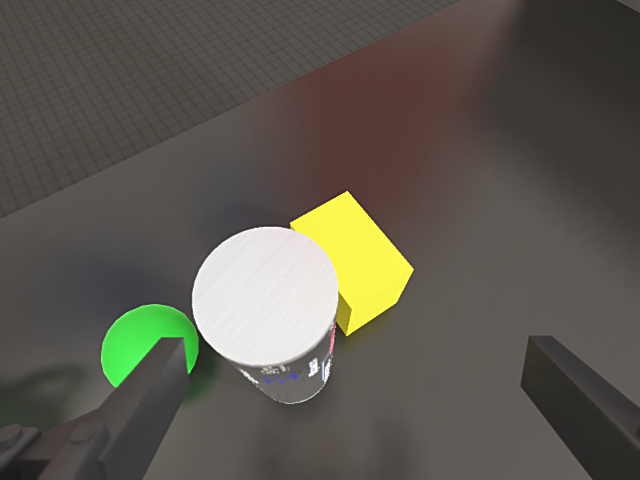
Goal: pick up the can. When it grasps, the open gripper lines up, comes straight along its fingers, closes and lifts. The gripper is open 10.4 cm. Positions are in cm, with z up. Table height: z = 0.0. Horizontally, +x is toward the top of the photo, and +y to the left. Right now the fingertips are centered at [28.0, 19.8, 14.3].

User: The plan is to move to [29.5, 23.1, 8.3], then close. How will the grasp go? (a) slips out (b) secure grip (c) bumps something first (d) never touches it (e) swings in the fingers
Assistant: b

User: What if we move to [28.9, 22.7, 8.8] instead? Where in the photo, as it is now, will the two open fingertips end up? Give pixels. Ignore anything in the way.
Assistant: [164, 365] and [396, 364]

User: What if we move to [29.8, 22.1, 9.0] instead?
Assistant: [178, 343] and [407, 343]
